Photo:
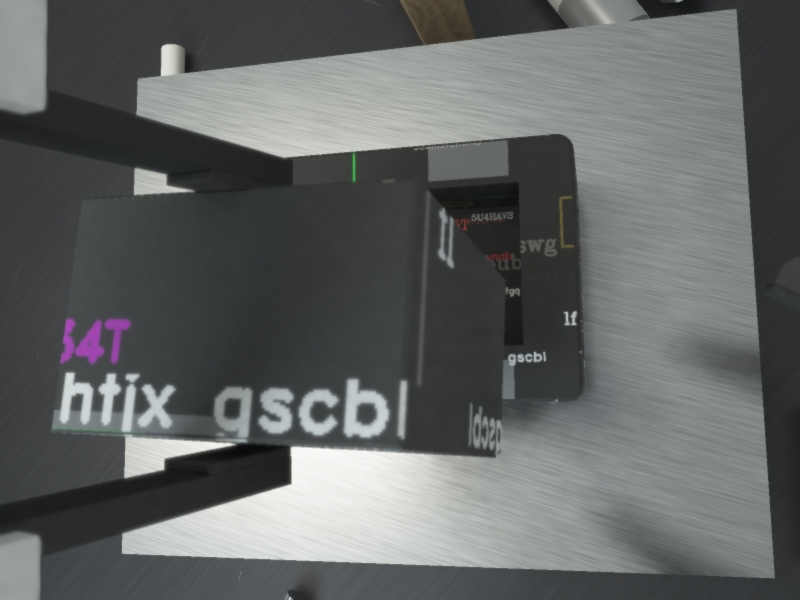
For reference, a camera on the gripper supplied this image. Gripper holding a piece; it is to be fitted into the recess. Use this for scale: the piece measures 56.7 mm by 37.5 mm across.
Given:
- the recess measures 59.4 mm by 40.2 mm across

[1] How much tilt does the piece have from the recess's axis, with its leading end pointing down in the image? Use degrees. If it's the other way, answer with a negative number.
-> 5
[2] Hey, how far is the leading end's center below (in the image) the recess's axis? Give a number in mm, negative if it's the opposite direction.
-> 25
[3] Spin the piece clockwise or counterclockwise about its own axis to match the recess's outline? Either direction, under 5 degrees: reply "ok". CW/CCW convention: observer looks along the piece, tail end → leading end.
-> ok
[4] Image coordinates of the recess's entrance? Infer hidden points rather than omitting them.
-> (402, 268)
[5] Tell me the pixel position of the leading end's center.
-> (377, 365)
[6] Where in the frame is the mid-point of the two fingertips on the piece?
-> (270, 321)
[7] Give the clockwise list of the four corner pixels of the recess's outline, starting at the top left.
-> (291, 198), (518, 182), (523, 345), (290, 351)
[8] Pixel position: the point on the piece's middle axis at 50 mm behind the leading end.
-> (275, 328)
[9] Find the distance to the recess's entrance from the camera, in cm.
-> 20.3 cm
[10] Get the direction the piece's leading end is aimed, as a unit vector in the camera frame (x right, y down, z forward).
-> [0.31, 0.20, 0.93]
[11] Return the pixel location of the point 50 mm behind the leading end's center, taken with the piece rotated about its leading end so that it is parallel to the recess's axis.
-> (296, 352)
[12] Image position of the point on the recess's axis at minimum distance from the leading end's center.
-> (379, 253)
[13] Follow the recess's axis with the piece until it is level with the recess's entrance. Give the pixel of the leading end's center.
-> (400, 369)
